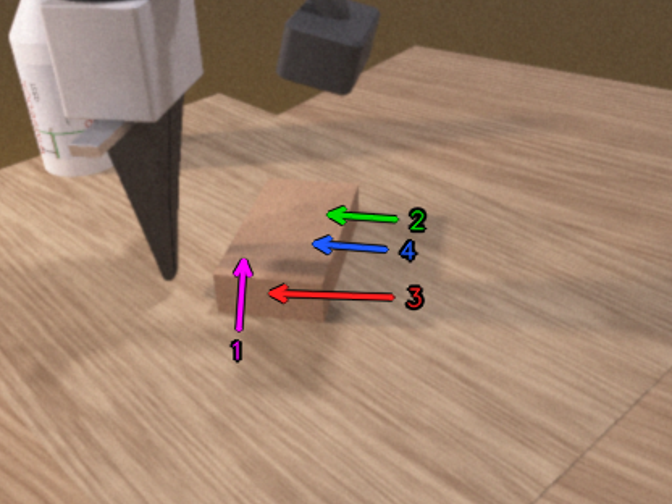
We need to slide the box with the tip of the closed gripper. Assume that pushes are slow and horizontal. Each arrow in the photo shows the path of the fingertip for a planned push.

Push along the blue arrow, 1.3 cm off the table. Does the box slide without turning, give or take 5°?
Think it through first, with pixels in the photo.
The push goes from [385, 249] to [316, 243].
In the photo, it goes mostly left.
The center of mass is at [293, 243].
The push's line passes through the center of mass.
Pushing left, through the center of mass, slides it with almost no turn.
Answer: Yes.
